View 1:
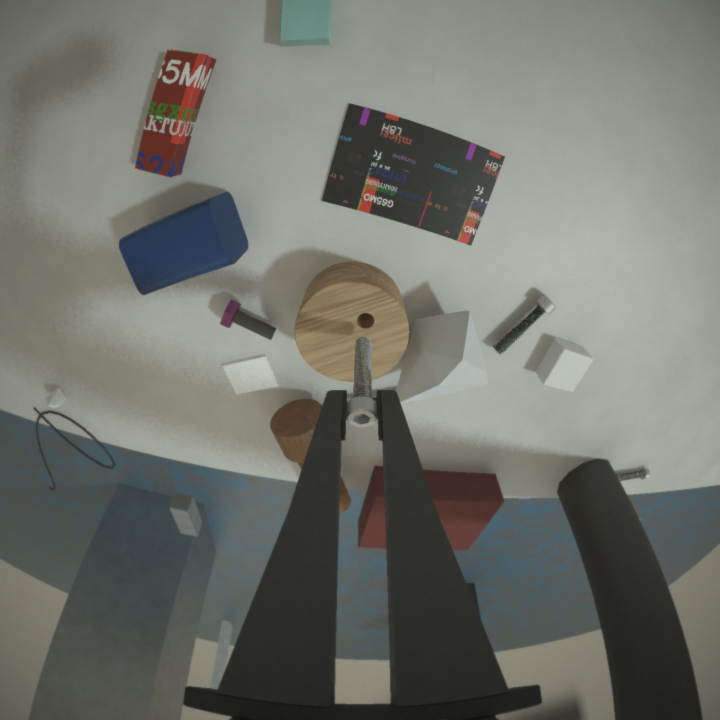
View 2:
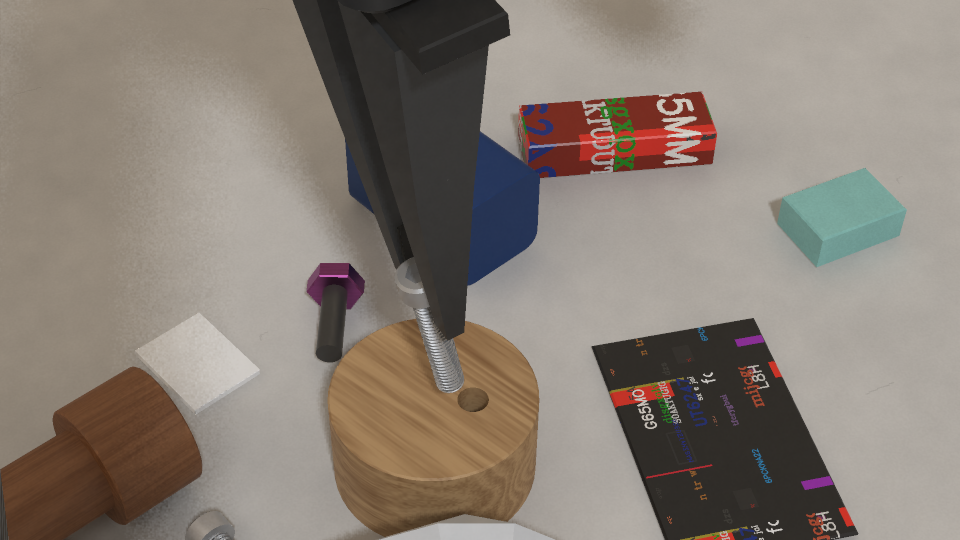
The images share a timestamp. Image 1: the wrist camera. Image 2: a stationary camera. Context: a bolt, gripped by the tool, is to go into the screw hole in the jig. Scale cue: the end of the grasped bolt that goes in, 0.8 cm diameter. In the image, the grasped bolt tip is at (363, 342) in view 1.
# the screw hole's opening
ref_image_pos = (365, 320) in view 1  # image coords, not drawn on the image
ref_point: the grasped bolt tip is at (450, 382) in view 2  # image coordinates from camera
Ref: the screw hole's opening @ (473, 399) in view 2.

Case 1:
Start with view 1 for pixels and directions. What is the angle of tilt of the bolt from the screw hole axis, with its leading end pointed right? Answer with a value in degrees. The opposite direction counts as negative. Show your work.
Leading end at (363, 342)
30 mm back along its center line: (362, 388)
If it were straight, that would be at (364, 379)
The difference has a component of 1.9 px left
At about 2.4 px/mm, that's 1.9 / 2.4 = 0.8 mm
Its back end leans asin(0.8 / 30) = 2° that way, so its leading end points right
So: 2
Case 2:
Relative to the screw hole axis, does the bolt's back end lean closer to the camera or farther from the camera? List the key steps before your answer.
Leading end at (363, 342)
30 mm back along its center line: (362, 388)
If it were straight, that would be at (364, 379)
The difference has a component of 10.1 px farther from the camera
At about 1.92 px/mm, that's 10.1 / 1.92 = 5.3 mm
Its back end leans asin(5.3 / 30) = 10° that way, so its leading end points closer to the camera
So: farther
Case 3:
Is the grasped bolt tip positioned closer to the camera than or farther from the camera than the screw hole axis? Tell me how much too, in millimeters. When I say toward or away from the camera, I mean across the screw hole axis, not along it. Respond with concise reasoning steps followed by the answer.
View 1: leading end at (363, 342), screw hole at (365, 320)
View 2: leading end at (450, 382), screw hole at (473, 399)
Let g be the gap along the axis, d the offset away from view 1's camera, and s the offset to the right in view 1
s ≈ -1.3 mm
In view 1 it looks 10.2 mm out along the axis: 0.46 g + 0.89 d + 0.01 s = 10.2
In view 2 it looks 4.7 mm out along the axis: 0.63 g - 0.39 d - 0.66 s = 4.7
Solving: g = 10.0 mm, d = 6.3 mm
So: 6.3 mm farther
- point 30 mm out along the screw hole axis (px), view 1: (366, 353)
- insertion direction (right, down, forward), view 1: [0.00, -0.55, 0.84]
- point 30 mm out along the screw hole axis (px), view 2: (473, 326)
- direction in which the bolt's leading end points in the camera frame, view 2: [0.16, 0.64, 0.75]
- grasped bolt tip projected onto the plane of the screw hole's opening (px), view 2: (450, 405)
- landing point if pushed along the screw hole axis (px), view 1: (363, 332)
